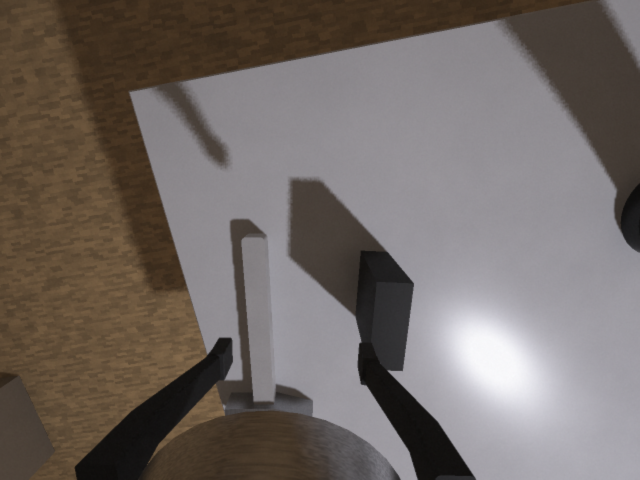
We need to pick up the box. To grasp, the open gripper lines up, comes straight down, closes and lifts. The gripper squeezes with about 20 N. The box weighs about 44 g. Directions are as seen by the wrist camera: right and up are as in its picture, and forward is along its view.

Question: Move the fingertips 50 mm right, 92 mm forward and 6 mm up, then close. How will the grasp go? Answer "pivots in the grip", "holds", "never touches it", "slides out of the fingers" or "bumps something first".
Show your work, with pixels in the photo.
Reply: Open fingertips: [319, 304] and [400, 307]
Their height above the table: 47 mm
Way in: clear.
The fingers overlap it by 40 mm from their tips.
Width at the pads: 31 mm
Once gripped, the pads press on it head-on.
Weight: about 44 g
Center of mass: [379, 303], 2 mm horizontally from the middle of where it's gripped
The pads can hold that.
Answer: holds

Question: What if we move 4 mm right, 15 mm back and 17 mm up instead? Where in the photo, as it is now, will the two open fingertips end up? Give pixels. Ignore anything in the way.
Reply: [232, 328] and [369, 332]

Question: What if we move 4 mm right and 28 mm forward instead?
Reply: [251, 334] and [358, 338]

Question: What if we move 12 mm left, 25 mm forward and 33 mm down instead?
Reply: [225, 385] and [334, 389]

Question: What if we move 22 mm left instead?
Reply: [194, 350] and [320, 354]

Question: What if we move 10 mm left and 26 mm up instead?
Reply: [215, 306] and [340, 310]

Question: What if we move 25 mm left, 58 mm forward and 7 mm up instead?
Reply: [222, 313] and [316, 316]

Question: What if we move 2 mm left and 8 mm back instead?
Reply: [224, 355] and [356, 360]
